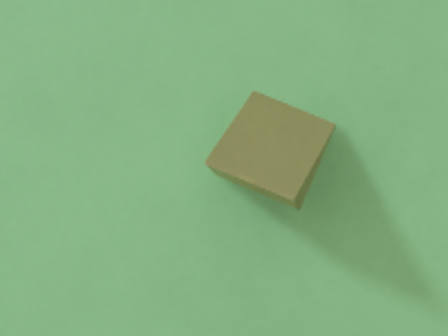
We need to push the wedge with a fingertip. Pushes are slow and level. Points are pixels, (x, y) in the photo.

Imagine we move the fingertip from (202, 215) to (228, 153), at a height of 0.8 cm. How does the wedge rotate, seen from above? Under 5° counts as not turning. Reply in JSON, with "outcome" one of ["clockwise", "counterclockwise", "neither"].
{"outcome": "clockwise"}
